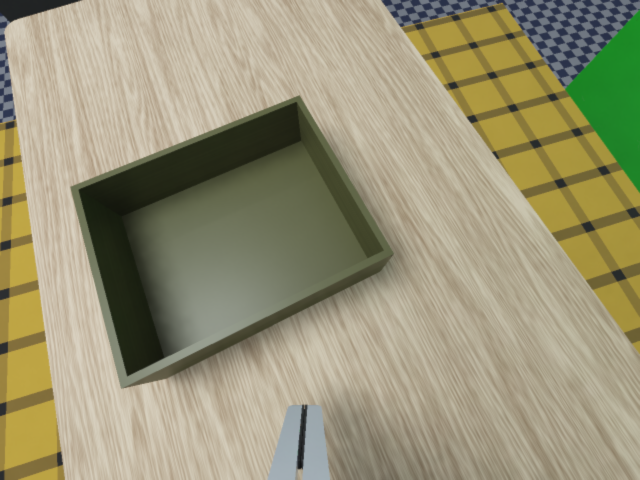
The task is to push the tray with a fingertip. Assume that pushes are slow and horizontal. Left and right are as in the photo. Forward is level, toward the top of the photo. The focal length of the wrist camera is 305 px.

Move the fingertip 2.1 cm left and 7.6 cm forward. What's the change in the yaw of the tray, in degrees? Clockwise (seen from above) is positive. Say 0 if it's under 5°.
-6

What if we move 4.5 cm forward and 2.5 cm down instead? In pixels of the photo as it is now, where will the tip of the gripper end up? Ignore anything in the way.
(308, 317)

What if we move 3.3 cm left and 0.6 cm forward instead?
(237, 393)

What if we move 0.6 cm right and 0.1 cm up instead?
(317, 408)

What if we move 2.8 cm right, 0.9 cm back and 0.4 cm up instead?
(365, 431)

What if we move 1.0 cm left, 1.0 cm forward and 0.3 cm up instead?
(283, 386)

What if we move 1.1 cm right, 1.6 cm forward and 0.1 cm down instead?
(328, 372)
